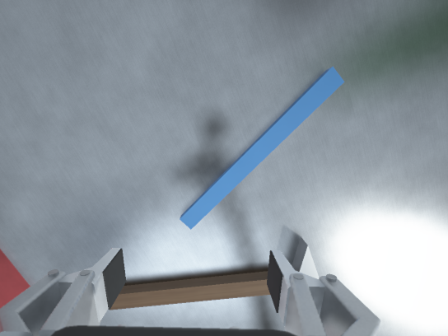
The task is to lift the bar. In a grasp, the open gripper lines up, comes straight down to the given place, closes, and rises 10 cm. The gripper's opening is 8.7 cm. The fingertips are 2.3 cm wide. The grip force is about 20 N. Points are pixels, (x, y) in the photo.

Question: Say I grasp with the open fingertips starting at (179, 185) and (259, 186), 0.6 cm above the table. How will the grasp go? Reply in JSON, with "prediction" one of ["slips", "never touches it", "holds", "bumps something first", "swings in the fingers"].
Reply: {"prediction": "holds"}
